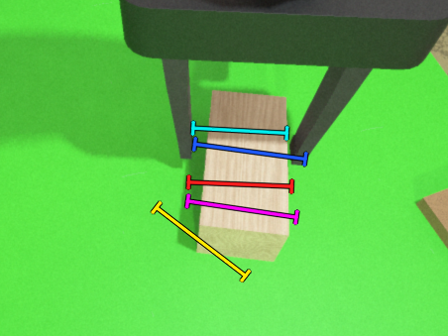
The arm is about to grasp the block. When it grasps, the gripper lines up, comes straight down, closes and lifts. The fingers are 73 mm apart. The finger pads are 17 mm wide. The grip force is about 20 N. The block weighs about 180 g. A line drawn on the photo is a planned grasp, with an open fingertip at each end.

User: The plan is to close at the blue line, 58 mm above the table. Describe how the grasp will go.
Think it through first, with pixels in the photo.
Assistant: Open fingertips: (194, 144) and (305, 159)
Way in: clear.
Between the pads: nothing. They close 6 mm short of it.
Answer: The fingers miss it, and close on air.
